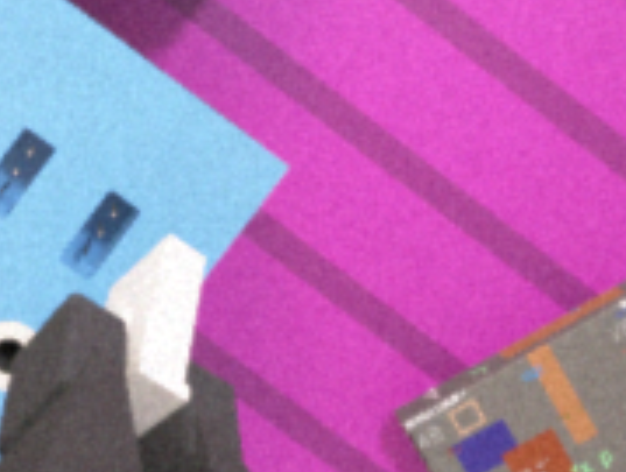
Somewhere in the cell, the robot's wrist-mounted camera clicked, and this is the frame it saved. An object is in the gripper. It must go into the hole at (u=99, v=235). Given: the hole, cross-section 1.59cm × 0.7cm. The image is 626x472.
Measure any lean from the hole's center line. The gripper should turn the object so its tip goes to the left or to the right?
So the tip goes to the left.

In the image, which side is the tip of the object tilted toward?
Right

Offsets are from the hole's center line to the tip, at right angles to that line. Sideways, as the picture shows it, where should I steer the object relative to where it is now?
Further left

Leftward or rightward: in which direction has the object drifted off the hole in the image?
Rightward

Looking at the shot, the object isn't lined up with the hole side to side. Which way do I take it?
Left

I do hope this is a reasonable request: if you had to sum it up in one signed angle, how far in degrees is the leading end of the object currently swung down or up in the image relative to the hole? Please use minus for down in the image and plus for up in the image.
+28°

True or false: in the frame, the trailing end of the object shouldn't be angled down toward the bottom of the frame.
True
